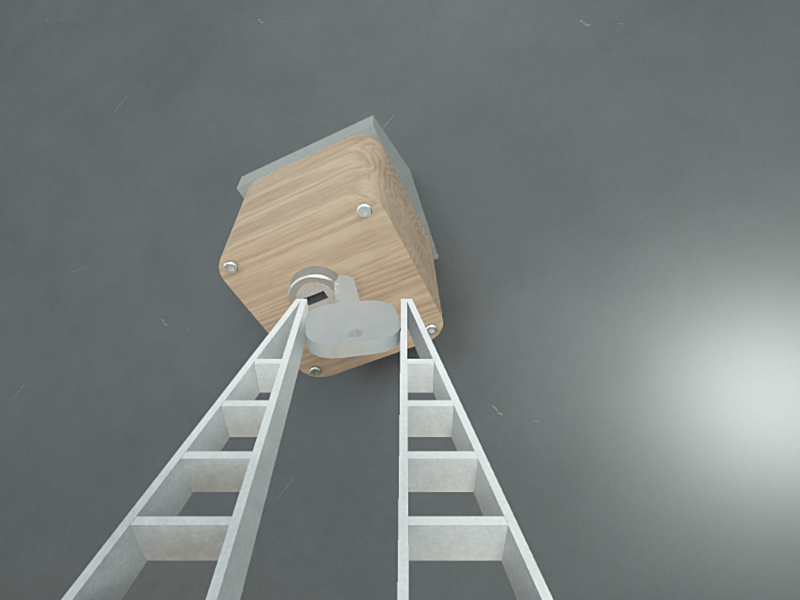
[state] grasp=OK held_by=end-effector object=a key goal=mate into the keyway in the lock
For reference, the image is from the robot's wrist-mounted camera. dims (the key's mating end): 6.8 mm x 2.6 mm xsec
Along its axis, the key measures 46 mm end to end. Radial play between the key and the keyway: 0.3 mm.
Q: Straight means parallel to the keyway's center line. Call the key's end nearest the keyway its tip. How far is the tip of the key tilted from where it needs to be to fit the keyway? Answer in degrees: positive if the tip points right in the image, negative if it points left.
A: -5.6°
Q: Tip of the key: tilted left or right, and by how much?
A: Left by 5.6°
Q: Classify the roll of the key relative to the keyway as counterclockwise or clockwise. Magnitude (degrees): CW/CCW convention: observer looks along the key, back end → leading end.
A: 24.1° clockwise
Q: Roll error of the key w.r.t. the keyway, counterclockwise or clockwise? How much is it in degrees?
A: 24.1° clockwise
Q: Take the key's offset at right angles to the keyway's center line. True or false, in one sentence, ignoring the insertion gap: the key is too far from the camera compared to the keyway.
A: False, it is not too far from the camera.
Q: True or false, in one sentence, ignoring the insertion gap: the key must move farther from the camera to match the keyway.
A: True, it must move farther from the camera.
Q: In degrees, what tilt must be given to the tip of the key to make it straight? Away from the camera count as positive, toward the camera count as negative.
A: -16.0°
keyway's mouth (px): [316, 298]
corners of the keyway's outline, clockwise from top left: [303, 298], [323, 290], [328, 297], [308, 305]
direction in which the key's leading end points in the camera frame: [-0.19, -0.40, 0.90]
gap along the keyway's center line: 2 mm
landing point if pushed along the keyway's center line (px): [342, 276]
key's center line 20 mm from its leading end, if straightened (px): [338, 321]
